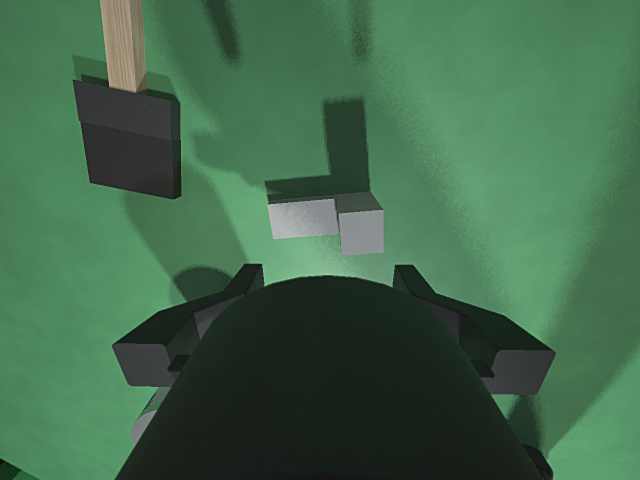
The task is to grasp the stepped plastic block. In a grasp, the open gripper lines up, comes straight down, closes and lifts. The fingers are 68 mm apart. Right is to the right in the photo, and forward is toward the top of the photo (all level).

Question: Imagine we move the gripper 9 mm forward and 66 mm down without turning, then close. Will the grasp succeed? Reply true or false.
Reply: false

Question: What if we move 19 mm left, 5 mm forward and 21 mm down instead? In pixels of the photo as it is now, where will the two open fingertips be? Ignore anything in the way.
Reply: [240, 248] and [354, 248]

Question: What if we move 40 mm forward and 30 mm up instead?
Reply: [234, 220] and [426, 221]

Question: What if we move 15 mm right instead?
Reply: [292, 274] and [422, 275]

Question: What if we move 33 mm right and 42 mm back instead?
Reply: [325, 337] and [442, 339]

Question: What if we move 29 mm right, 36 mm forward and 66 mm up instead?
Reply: [308, 286] and [613, 289]

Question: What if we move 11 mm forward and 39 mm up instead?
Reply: [236, 302] and [422, 304]

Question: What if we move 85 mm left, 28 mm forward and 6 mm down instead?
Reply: [98, 218] and [228, 218]

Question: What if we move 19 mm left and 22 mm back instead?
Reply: [233, 307] and [355, 308]
